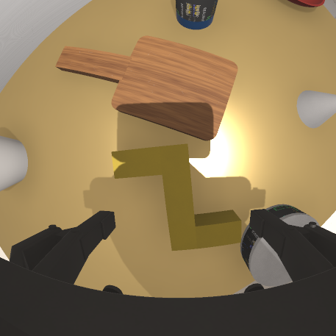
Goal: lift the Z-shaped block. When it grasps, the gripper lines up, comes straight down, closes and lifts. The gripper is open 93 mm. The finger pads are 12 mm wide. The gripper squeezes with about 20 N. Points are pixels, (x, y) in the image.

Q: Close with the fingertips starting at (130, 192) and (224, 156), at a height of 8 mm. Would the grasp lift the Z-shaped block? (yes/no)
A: yes
